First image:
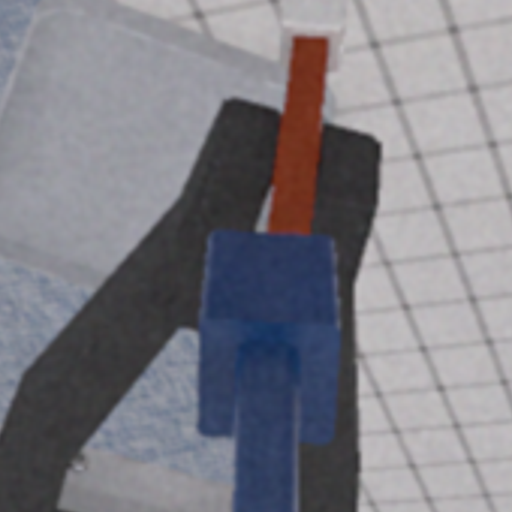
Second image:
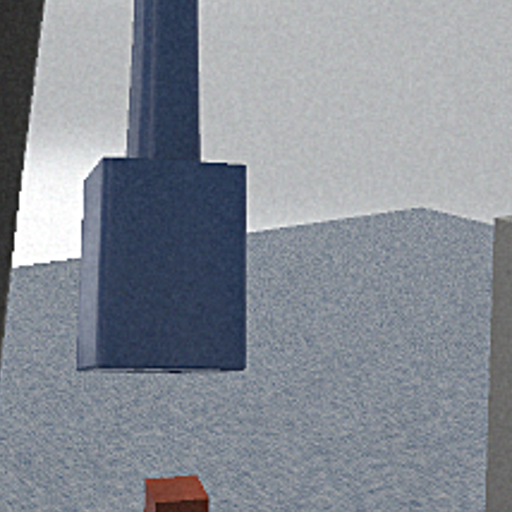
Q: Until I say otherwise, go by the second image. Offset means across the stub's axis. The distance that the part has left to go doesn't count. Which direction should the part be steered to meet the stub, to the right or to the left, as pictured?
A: It should be steered to the right.
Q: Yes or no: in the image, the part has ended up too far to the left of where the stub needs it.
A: Yes
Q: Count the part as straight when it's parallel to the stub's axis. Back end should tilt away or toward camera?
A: toward
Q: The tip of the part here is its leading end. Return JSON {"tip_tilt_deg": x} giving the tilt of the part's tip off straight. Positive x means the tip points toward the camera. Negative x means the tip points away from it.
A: {"tip_tilt_deg": 20.9}
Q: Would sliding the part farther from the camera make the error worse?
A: Yes
